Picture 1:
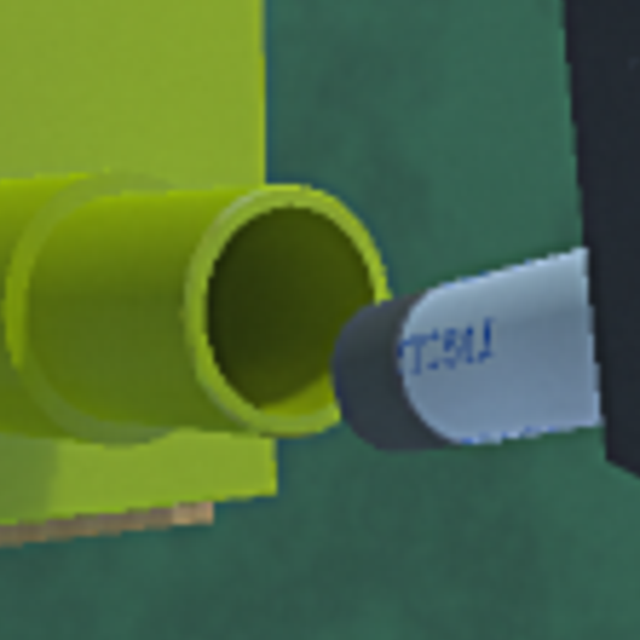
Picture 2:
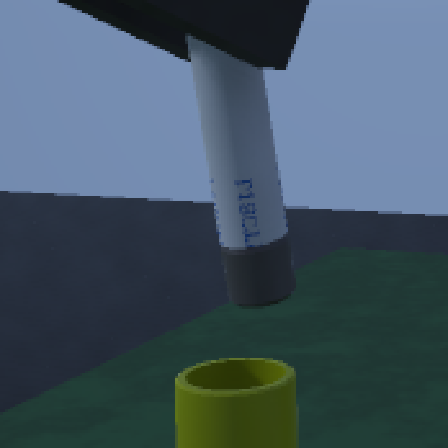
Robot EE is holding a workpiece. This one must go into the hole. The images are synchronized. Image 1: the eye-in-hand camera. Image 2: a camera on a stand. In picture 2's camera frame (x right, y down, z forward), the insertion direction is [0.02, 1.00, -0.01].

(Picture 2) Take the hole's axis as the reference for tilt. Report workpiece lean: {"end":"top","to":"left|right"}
{"end":"top","to":"left"}
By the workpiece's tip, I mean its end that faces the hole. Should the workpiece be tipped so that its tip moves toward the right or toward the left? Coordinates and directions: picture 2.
Its tip should move toward the left.
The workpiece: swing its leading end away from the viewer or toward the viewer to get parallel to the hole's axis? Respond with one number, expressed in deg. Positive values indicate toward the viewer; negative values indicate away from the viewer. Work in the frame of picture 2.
6
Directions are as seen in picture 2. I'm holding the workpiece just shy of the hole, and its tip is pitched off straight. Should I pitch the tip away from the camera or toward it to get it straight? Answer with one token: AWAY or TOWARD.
TOWARD
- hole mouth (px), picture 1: (292, 311)
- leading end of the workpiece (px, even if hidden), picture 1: (390, 378)
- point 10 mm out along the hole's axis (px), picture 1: (372, 313)
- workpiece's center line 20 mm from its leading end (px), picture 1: (554, 344)
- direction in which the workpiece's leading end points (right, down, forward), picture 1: [-0.68, 0.16, 0.72]
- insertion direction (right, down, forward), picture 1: [-0.76, 0.02, 0.65]
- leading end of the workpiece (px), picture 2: (263, 297)
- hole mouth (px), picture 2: (235, 374)
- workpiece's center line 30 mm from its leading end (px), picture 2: (234, 113)
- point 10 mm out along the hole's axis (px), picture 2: (234, 310)
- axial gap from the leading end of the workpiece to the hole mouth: 11.8 mm
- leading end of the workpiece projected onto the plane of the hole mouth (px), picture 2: (265, 372)
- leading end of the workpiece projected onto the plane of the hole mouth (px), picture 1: (293, 373)
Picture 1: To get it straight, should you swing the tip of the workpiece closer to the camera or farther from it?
closer
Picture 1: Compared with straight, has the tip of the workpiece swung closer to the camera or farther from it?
farther
